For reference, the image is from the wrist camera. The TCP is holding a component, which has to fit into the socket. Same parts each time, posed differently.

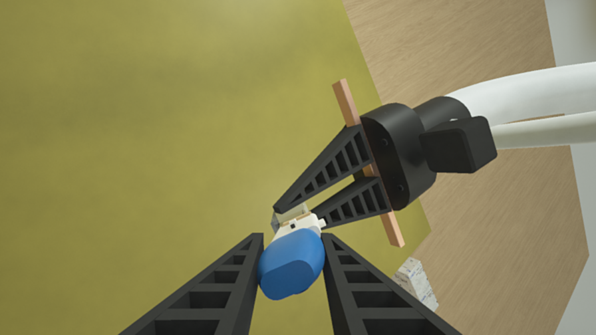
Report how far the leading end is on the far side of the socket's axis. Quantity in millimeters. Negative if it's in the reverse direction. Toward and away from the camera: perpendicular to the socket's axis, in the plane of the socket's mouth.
-3

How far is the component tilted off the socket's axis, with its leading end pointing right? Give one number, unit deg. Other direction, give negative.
4

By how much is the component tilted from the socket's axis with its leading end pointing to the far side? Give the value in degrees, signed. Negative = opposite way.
9

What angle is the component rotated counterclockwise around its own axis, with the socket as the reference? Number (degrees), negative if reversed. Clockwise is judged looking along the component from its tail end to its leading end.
2
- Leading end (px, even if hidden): [299, 222]
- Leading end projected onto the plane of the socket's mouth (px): [299, 220]
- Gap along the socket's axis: 3 mm

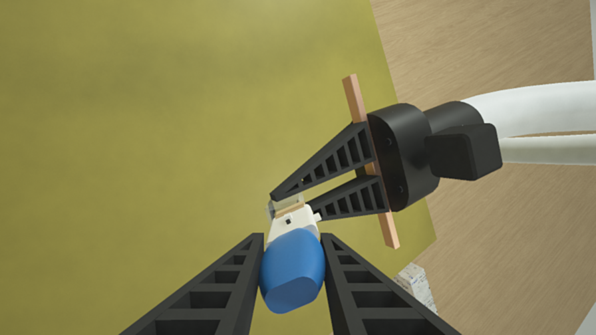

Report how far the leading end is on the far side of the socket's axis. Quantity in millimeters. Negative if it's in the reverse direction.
-4

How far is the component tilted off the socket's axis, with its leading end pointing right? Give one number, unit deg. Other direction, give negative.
-3

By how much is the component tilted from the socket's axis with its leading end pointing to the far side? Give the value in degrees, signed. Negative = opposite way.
2

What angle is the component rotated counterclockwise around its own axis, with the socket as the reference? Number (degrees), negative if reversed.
7
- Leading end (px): [292, 211]
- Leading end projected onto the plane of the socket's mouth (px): [293, 207]
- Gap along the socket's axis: 6 mm
